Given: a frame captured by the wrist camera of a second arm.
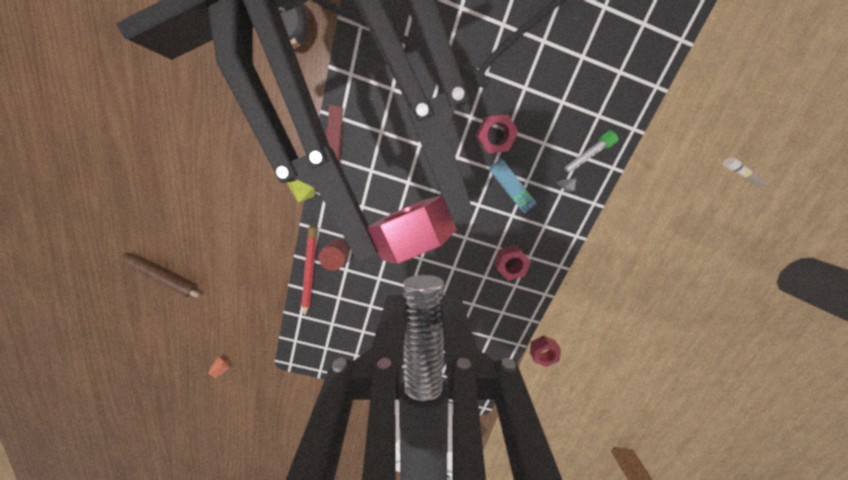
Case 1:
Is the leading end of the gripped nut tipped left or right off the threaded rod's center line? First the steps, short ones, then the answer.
Leading end at (419, 245)
10 mm back along its center line: (410, 225)
If it were straight, that would be at (419, 224)
The difference has a component of 8.6 px left
At about 2.23 px/mm, that's 8.6 / 2.23 = 3.9 mm
Its back end leans asin(3.9 / 10) = 23° that way, so its leading end points right
Answer: right
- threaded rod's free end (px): (423, 281)
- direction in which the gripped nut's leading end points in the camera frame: [0.39, 0.90, 0.21]
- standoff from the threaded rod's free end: 17.9 mm
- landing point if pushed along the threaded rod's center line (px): (419, 282)
